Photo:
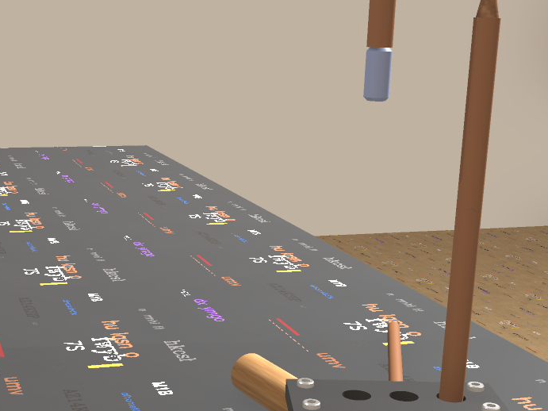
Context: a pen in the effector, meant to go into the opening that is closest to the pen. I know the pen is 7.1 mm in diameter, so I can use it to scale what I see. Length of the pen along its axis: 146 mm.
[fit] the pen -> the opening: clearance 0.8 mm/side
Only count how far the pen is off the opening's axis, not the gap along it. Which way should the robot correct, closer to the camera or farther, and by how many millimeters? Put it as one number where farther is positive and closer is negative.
-4.0 mm

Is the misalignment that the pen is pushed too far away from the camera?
Yes

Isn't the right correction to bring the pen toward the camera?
Yes
